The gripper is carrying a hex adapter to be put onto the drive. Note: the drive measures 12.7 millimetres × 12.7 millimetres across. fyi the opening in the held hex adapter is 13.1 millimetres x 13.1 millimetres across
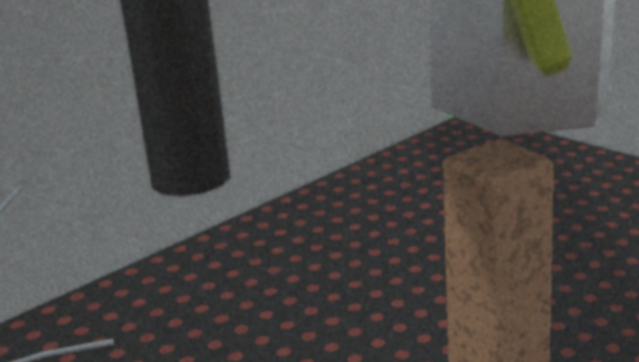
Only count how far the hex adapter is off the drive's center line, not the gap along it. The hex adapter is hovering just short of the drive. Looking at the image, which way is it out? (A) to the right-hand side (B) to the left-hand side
A
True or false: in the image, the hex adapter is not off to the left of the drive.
True
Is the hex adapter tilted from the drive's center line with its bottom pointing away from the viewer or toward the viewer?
away
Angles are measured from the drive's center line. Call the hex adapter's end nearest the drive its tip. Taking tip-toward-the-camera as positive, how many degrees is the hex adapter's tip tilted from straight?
-3 degrees
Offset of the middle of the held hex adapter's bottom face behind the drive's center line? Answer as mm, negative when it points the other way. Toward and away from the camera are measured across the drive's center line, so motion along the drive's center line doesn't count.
3.9
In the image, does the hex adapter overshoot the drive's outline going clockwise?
Yes.
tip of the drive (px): (498, 157)
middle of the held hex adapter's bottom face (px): (522, 99)
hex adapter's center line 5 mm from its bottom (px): (523, 69)
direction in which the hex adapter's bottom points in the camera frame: [-0.02, 0.91, 0.40]
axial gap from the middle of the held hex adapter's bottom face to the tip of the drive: 8.1 mm
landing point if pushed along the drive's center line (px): (522, 147)
